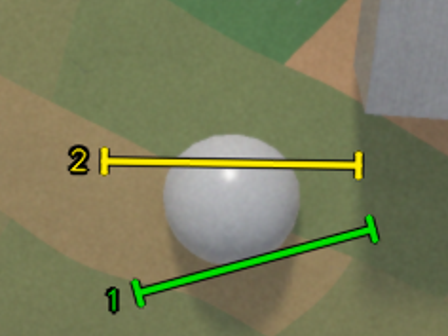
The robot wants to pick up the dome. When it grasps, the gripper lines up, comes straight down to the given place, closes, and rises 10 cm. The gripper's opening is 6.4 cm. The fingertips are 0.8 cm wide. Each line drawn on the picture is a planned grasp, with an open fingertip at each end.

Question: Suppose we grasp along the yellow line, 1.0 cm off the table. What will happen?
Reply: It slips out as the fingers close.
